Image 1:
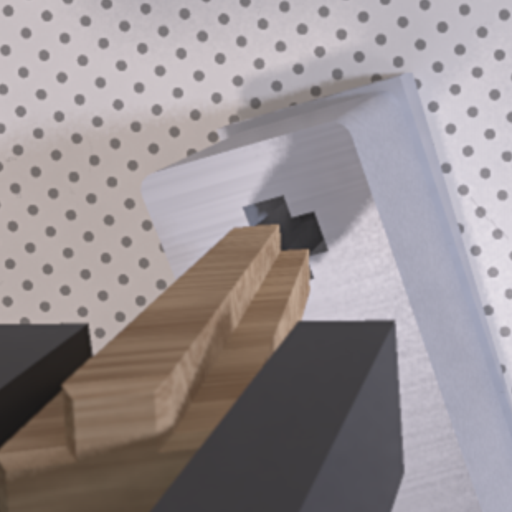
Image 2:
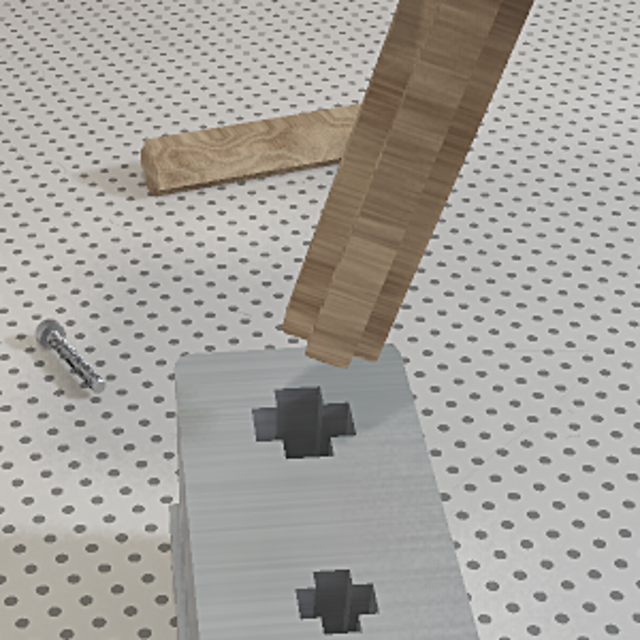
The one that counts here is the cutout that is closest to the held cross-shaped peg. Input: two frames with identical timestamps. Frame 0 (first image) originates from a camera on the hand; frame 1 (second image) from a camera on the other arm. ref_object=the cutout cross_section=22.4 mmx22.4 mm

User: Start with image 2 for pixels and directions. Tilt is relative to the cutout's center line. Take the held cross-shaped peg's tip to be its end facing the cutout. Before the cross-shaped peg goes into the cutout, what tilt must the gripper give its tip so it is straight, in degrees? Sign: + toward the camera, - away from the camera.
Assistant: -7°
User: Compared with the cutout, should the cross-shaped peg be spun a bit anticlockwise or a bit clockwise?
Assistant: anticlockwise
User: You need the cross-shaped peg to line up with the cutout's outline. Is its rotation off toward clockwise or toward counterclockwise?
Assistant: It's off toward clockwise.
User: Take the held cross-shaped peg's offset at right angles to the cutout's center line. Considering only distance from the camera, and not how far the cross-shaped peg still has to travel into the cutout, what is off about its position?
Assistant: It is too far from the camera
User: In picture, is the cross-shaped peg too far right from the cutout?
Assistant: Yes
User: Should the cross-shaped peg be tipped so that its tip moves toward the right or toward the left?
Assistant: Its tip should move toward the right.
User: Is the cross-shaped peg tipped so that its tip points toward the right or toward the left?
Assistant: Its tip points toward the left.
